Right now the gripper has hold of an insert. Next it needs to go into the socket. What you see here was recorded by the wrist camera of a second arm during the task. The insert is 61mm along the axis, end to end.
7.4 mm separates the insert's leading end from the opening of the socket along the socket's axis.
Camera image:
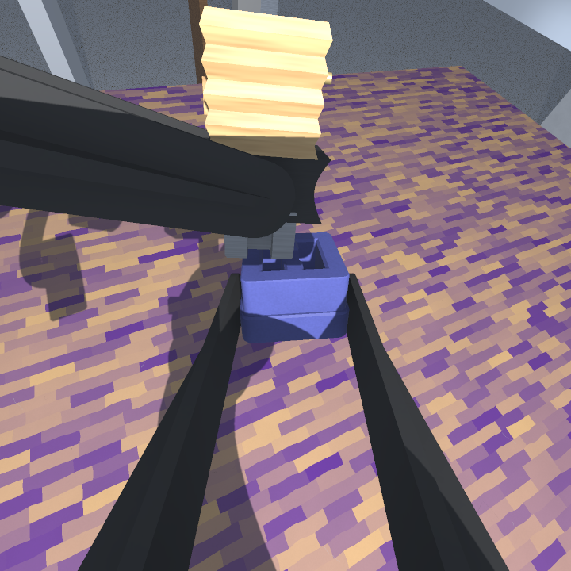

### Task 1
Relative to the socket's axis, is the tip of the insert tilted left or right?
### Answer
left

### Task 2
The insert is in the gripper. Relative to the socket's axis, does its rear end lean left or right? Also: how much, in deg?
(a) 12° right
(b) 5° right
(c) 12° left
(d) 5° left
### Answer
b

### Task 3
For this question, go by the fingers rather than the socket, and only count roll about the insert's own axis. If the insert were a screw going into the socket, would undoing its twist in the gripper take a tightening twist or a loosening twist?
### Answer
It would take a loosening twist of 21 degrees.

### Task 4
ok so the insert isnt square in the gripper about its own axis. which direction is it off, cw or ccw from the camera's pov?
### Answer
cw

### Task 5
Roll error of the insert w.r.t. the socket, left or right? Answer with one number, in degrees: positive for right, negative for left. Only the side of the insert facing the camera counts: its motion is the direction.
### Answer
0

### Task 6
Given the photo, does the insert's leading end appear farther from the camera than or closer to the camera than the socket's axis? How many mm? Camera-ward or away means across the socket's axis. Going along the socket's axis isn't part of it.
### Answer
closer, 6.7 mm

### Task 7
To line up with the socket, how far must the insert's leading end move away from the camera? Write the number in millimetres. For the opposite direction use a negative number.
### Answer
6.7
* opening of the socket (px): (291, 253)
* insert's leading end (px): (259, 244)
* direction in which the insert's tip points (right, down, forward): [-0.09, 0.85, 0.52]
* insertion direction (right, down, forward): [0.00, 0.85, 0.53]
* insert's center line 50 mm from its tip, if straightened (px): (248, 73)
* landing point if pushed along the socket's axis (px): (260, 262)
